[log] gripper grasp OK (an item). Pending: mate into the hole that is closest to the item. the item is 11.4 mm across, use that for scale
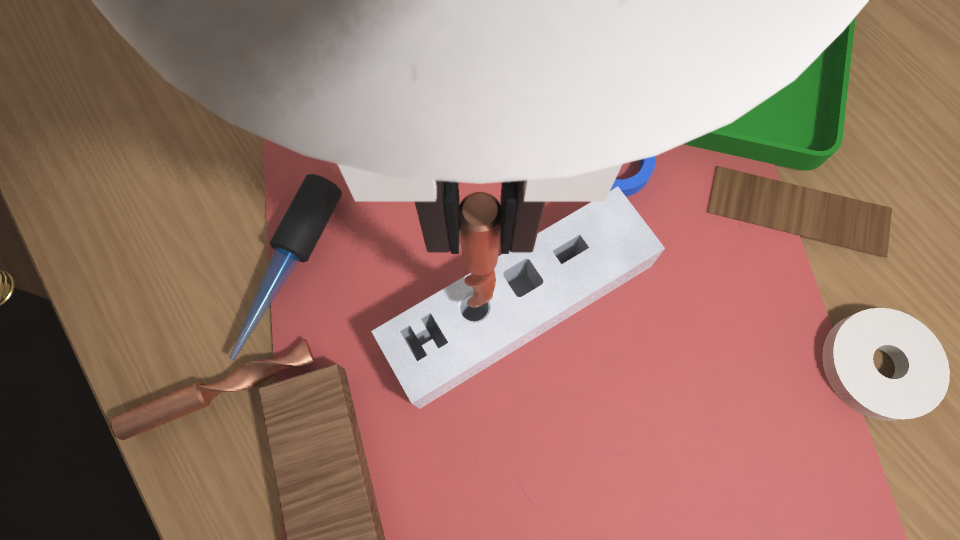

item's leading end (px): [480, 299]
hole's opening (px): [474, 306]
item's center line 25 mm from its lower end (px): [480, 280]
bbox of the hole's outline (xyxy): [460, 293, 488, 320]
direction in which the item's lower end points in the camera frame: [0.00, 0.31, 0.95]
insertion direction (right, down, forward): [0.03, 0.31, 0.95]

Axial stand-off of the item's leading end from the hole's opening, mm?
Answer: Hard to tell from nearly end-on: roughly 0 to 25 mm. A look from the side would help.
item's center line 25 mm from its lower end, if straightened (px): [477, 280]
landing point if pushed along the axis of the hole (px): [480, 305]

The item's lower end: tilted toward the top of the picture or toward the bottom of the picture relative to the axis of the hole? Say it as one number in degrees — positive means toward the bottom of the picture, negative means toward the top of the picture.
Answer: 0

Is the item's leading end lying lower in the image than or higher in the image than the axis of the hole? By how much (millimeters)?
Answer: higher, 0.6 mm
